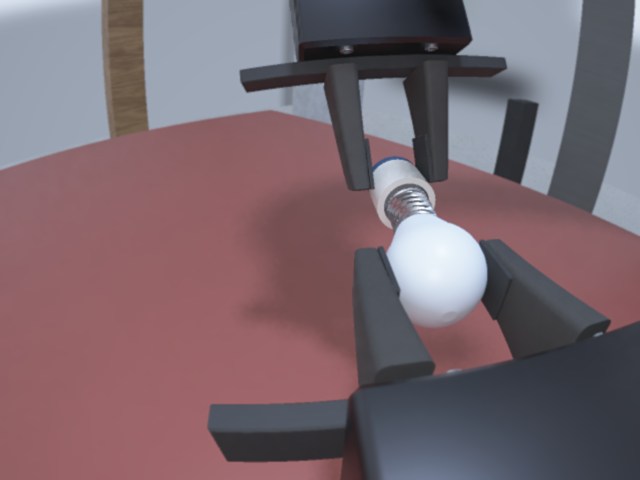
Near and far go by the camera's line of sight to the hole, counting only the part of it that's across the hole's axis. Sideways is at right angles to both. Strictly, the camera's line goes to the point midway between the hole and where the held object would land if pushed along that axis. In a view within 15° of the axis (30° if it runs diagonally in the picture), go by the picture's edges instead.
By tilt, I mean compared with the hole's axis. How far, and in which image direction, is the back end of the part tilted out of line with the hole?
5° to the left

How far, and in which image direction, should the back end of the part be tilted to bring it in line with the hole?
5° to the right

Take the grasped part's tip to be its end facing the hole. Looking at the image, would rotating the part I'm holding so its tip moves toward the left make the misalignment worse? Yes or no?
No

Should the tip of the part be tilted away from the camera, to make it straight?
Yes

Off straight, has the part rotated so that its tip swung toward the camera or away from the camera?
Toward the camera
